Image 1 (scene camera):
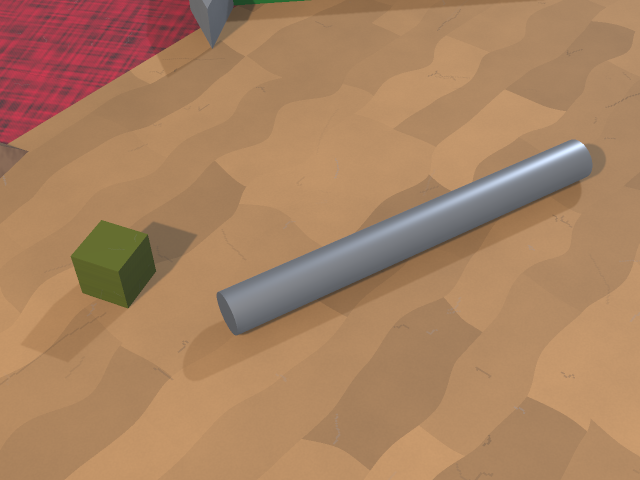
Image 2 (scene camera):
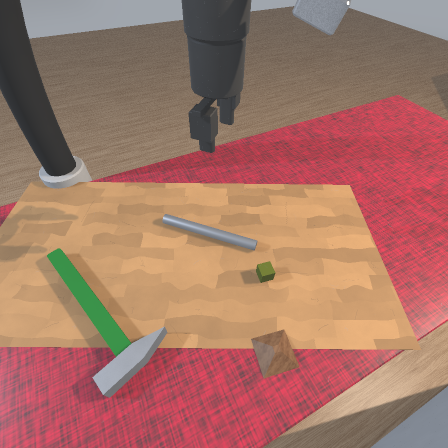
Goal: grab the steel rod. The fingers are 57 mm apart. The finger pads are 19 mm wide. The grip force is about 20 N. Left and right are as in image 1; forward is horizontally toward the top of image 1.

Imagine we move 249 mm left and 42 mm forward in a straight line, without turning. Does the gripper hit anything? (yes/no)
no
